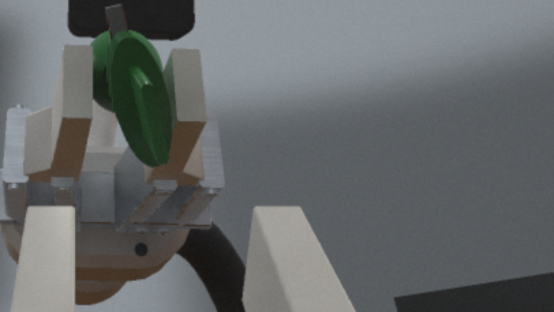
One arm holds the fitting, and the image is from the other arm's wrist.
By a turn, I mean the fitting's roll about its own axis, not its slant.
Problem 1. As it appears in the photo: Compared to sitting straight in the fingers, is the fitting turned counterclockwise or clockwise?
counterclockwise
